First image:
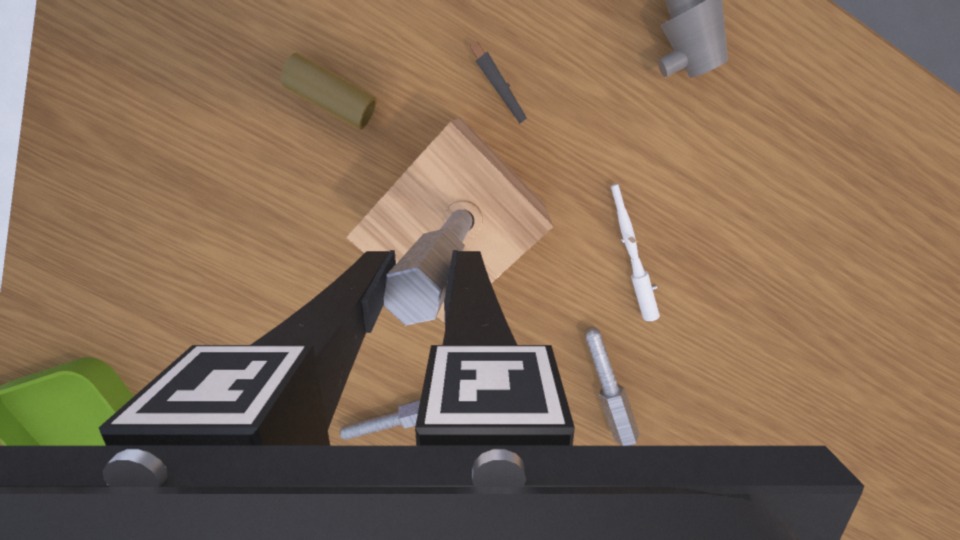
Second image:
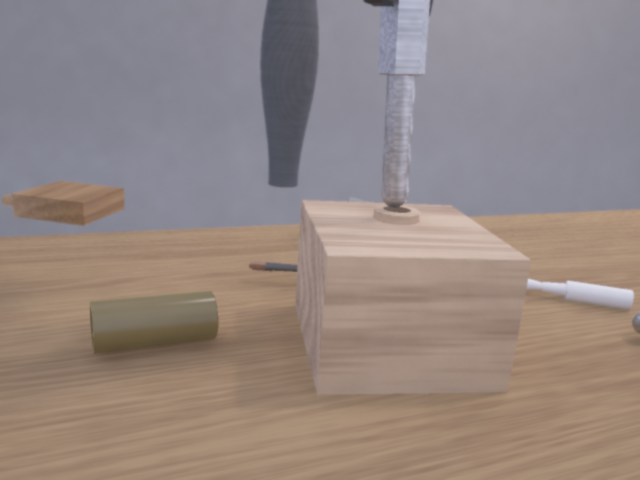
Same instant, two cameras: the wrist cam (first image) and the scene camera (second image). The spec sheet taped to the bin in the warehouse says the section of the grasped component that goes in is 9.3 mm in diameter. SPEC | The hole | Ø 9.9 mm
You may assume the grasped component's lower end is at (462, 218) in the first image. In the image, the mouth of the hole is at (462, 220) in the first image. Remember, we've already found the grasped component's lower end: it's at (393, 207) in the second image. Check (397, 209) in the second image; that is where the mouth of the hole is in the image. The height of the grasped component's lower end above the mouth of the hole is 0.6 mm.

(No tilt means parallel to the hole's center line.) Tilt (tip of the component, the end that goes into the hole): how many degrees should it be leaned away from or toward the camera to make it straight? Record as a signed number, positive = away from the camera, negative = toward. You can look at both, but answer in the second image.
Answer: -2°
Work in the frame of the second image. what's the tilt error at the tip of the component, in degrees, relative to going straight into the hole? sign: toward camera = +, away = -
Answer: -2°
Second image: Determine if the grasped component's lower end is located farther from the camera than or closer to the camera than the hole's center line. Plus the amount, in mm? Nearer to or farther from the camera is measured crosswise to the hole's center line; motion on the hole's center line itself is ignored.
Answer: 1 mm farther
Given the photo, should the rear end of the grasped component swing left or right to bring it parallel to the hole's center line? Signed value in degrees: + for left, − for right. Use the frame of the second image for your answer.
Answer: -3
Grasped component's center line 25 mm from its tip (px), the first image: (452, 233)
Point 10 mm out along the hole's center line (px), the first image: (460, 227)
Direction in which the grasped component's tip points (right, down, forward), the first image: [0.11, -0.34, 0.93]
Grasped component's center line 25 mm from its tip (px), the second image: (398, 135)
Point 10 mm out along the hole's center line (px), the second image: (400, 181)
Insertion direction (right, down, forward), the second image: [-0.07, 0.95, 0.29]
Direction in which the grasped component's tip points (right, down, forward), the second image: [-0.02, 0.95, 0.32]
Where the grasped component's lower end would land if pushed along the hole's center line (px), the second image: (393, 208)
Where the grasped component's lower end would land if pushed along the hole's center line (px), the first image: (462, 217)
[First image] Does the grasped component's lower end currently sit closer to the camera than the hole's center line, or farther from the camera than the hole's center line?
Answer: Closer
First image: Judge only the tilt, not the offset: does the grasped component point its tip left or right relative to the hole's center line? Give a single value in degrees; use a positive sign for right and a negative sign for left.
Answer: 4
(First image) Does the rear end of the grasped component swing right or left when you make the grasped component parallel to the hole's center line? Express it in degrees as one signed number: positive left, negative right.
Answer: -4
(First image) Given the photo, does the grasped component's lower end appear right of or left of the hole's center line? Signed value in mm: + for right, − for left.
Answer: 0
